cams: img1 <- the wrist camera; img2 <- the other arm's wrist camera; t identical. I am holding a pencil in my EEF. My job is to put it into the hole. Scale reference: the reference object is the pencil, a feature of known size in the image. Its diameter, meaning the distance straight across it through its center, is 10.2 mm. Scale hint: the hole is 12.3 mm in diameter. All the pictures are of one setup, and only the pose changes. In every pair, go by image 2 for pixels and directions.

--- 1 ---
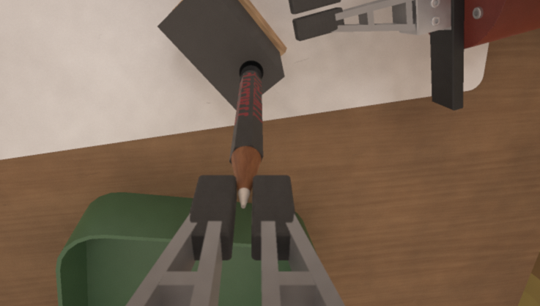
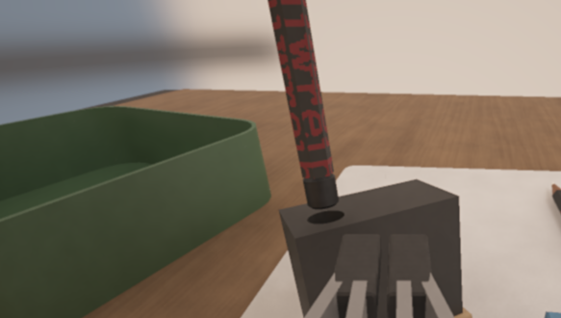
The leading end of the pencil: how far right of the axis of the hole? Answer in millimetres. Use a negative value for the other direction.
0.0
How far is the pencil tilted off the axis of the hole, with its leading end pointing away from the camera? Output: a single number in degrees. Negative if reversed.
0.0

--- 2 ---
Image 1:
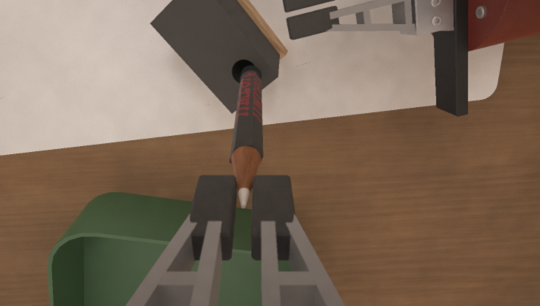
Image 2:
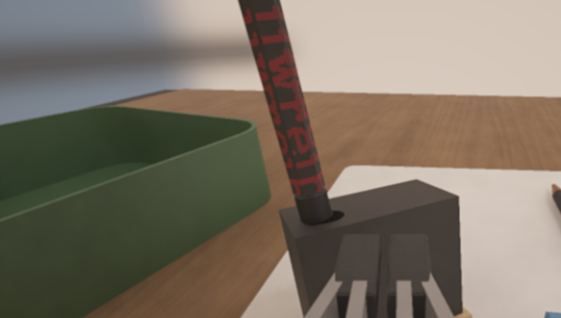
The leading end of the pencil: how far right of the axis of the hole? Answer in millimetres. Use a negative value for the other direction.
-2.8
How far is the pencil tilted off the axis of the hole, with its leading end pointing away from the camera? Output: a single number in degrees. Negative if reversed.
2.5

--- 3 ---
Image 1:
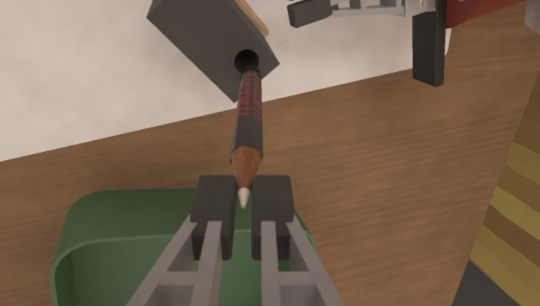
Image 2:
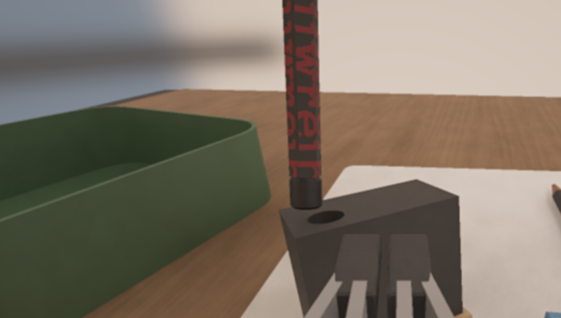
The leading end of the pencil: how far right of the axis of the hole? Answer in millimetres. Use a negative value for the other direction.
-5.5
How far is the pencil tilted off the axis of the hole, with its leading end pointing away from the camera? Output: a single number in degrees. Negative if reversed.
-5.9

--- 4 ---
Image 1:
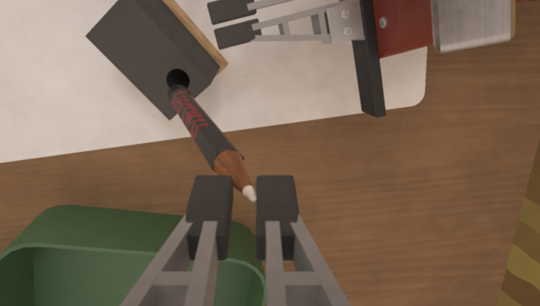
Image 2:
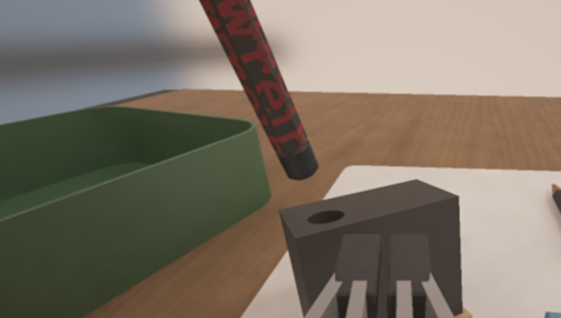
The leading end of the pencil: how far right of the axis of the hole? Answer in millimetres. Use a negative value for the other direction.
-4.2
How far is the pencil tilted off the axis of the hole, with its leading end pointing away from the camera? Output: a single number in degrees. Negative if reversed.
19.6
